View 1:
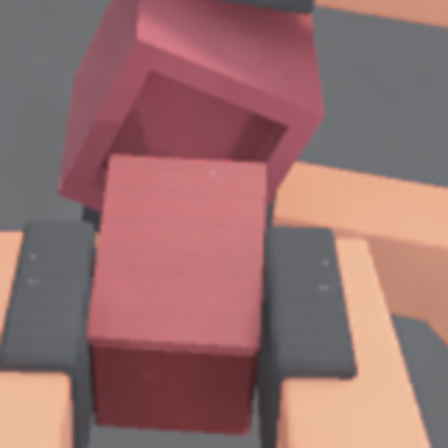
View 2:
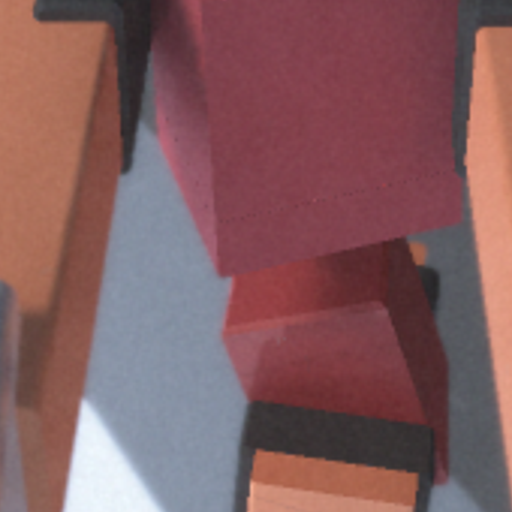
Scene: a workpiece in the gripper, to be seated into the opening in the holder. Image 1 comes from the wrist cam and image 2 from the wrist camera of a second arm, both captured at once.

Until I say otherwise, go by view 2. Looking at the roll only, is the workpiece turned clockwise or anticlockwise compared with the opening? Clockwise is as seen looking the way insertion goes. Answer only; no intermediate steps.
Anticlockwise
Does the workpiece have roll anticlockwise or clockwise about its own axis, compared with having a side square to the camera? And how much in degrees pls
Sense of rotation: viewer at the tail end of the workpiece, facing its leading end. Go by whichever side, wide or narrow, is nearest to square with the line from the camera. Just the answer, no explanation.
18° anticlockwise
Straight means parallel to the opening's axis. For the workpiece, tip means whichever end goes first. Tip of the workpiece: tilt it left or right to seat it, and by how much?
Right by 15°
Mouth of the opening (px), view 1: (187, 156)
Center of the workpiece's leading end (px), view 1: (187, 204)
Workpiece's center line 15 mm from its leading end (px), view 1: (177, 333)
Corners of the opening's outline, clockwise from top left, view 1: (150, 69), (289, 126), (222, 236), (89, 185)
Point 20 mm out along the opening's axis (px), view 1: (186, 280)
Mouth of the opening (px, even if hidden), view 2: (303, 181)
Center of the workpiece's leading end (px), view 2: (308, 260)
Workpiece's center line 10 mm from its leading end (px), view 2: (340, 346)
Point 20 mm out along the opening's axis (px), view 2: (310, 368)
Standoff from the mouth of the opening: 8.1 mm
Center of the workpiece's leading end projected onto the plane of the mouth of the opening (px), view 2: (305, 181)
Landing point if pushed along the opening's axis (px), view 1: (188, 158)
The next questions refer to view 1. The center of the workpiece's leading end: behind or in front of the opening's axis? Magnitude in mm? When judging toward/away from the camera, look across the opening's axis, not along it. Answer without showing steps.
0.2 mm behind
